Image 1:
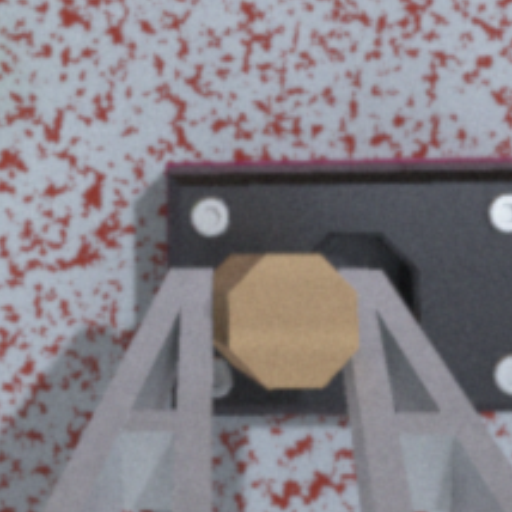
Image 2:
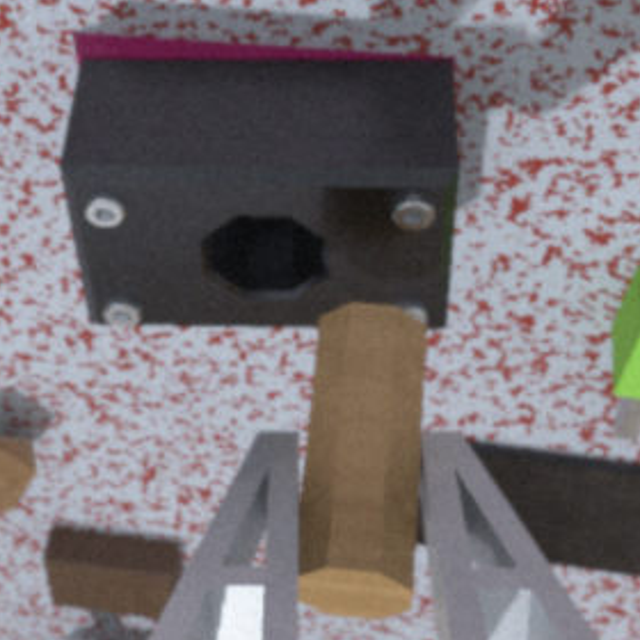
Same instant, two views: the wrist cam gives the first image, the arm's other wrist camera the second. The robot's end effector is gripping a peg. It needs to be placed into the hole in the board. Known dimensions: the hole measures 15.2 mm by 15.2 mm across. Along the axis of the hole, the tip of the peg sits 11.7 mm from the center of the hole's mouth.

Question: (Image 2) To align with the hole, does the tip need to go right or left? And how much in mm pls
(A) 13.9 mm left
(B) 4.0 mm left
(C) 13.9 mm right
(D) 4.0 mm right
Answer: A
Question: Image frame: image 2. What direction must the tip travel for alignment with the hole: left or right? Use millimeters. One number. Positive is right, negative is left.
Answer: -13.9
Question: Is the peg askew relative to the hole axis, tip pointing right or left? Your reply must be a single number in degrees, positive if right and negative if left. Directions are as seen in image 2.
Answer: 4
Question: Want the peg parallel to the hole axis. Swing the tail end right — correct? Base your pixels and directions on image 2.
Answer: yes
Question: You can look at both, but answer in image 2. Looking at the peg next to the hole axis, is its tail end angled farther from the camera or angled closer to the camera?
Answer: farther
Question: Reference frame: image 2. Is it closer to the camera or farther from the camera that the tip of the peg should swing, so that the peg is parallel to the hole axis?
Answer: farther
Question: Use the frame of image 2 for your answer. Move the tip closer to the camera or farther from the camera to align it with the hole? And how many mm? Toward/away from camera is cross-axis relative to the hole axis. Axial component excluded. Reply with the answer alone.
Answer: 0.1 mm farther
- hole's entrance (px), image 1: (356, 296)
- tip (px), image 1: (254, 309)
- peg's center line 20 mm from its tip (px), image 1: (276, 315)
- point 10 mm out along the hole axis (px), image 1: (365, 307)
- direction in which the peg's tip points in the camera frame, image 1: [-0.06, 0.19, 0.98]
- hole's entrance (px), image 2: (265, 258)
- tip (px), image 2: (372, 333)
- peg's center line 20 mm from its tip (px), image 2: (360, 481)
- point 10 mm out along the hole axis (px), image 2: (261, 319)
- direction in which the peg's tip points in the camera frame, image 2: [0.12, -0.77, 0.63]
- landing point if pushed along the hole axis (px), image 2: (372, 261)
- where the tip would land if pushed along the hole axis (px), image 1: (250, 296)
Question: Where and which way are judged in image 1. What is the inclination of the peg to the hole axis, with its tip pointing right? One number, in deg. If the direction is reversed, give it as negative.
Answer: -4
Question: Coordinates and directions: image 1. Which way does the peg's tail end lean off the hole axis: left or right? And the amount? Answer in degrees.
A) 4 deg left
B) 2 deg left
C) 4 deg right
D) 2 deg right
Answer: C
